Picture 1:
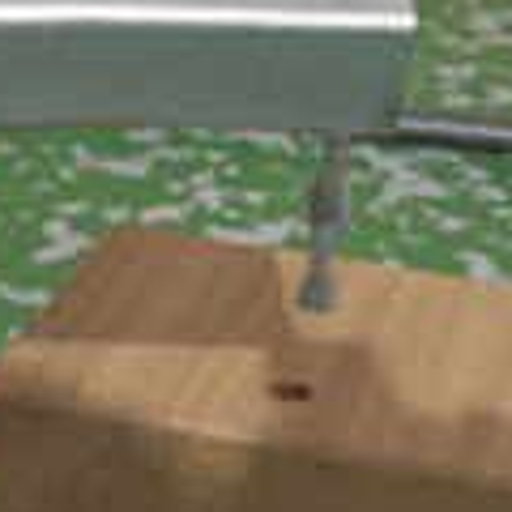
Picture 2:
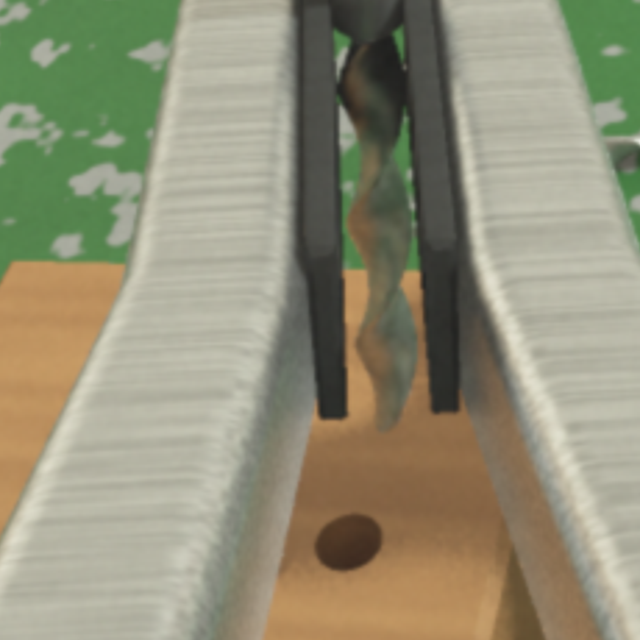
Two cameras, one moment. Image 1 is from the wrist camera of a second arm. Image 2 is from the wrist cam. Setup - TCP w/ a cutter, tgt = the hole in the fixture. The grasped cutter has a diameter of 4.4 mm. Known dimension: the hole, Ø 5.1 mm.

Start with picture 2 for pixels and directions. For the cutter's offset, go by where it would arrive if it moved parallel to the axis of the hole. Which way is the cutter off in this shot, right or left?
It's off to the right.

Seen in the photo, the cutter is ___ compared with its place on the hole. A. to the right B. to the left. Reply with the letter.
A

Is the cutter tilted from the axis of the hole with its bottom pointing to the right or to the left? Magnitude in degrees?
left, 9°

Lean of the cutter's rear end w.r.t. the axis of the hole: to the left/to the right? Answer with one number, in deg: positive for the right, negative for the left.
+9

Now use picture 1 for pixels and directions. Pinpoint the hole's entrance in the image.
[290, 391]

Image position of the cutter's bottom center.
[314, 307]

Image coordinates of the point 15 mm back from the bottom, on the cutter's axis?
[332, 171]

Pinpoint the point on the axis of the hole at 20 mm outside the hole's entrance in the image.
[309, 206]

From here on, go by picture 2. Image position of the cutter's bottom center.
[389, 410]

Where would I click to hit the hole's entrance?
[348, 542]

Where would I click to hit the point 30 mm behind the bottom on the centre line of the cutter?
[370, 62]

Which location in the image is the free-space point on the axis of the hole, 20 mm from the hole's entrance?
[285, 345]

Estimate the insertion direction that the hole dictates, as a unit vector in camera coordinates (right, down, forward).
[0.21, 0.84, 0.51]

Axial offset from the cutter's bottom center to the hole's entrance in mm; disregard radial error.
11.6 mm

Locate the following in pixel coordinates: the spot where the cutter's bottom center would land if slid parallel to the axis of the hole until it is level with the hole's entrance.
[421, 521]

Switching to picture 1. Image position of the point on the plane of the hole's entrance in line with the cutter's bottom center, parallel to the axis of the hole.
[302, 414]
